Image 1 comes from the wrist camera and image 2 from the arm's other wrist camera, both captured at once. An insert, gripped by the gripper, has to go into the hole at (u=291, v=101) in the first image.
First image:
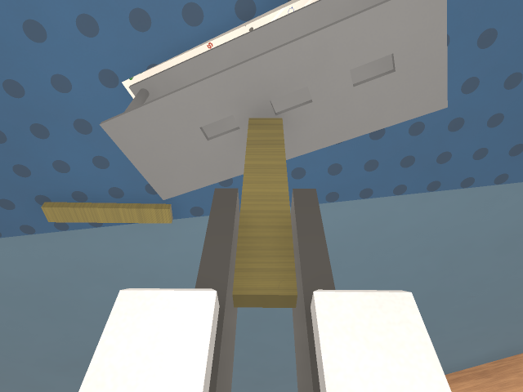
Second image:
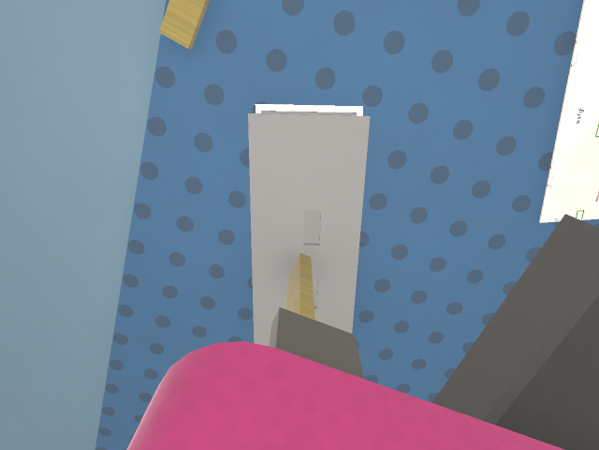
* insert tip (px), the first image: (265, 123)
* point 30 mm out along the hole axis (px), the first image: (297, 142)
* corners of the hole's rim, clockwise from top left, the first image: (269, 100), (307, 86), (312, 102), (275, 115)
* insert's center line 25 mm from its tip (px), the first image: (265, 157)
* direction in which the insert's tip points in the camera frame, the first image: [0.01, -0.65, 0.76]
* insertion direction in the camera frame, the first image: [0.00, -0.67, 0.74]
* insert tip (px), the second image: (299, 268)
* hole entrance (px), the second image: (309, 294)
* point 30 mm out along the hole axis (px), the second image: (310, 335)
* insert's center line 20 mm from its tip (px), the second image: (299, 291)
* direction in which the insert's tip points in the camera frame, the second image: [0.00, -0.33, 0.94]
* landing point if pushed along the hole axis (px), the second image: (299, 267)
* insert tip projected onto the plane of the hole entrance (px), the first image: (265, 123)
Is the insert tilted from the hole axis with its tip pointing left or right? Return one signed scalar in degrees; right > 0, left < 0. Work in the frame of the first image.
0
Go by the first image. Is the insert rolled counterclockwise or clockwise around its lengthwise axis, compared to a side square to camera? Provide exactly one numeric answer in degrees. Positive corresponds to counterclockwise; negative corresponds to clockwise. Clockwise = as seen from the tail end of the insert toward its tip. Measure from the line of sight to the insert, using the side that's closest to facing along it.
0
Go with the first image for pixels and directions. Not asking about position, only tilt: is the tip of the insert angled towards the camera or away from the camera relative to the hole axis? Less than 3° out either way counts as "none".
none
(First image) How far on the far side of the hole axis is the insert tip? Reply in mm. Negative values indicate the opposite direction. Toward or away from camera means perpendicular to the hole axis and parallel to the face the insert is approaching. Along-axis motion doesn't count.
+8
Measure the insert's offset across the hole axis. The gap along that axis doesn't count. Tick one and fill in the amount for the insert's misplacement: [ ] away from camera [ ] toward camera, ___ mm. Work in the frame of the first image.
Away from camera, 8 mm
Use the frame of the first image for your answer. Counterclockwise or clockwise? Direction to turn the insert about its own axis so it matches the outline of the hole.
counterclockwise
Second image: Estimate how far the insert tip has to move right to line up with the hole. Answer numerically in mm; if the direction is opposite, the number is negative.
+5
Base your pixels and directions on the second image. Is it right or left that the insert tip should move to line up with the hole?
right
